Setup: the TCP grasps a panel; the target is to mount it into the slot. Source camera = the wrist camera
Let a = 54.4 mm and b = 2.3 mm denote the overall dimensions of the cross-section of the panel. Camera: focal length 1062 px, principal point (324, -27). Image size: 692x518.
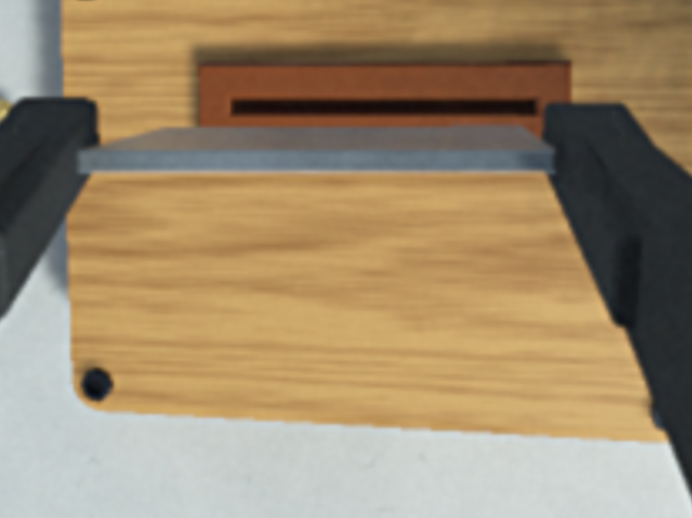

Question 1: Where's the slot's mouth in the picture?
(379, 106)
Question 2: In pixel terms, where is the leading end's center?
(340, 134)
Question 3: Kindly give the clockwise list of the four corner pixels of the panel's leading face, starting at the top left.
(165, 127), (521, 125), (521, 141), (165, 142)
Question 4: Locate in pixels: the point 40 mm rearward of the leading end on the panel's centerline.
(312, 159)
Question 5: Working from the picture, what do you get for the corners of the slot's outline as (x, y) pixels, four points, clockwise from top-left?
(230, 98), (536, 98), (536, 114), (230, 113)
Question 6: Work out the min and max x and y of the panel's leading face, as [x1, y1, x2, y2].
[165, 125, 521, 142]
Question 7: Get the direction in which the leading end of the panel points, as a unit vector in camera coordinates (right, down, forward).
[0.09, 0.08, 0.99]
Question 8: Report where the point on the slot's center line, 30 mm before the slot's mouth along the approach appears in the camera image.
(354, 135)
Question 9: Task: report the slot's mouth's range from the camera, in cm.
19.1 cm
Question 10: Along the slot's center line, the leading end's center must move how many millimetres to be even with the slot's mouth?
Unclear from nearly end-on: probably 14 to 34 mm. A look from the side would settle it.
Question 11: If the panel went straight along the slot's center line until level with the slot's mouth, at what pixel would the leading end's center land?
(366, 107)
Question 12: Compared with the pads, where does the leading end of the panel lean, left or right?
Right
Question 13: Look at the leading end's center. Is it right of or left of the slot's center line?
Left
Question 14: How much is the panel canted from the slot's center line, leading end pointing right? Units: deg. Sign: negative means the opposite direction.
-4.7
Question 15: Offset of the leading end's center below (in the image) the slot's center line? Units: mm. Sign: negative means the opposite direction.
0
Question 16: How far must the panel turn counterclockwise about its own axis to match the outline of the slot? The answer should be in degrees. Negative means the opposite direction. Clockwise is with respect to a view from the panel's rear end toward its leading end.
0.0
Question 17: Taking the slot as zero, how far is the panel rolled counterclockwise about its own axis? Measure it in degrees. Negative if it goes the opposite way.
0.0
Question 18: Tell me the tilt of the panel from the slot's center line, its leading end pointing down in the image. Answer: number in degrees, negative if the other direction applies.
5.7
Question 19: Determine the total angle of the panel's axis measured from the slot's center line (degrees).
7.4°
